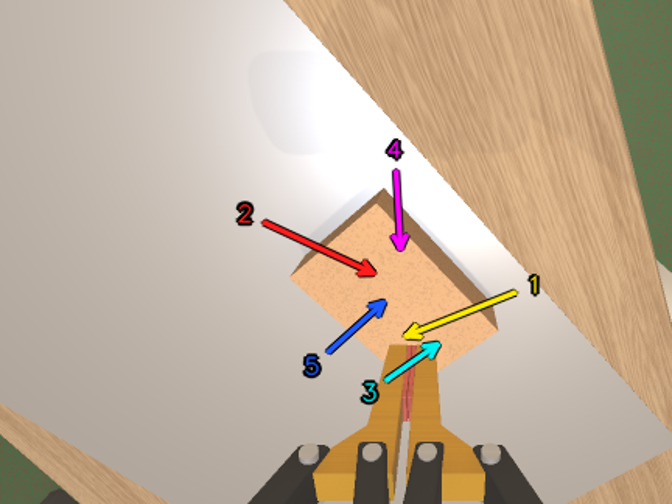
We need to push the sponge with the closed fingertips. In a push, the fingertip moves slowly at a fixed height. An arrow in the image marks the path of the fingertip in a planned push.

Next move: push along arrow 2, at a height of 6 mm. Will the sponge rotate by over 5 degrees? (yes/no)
no
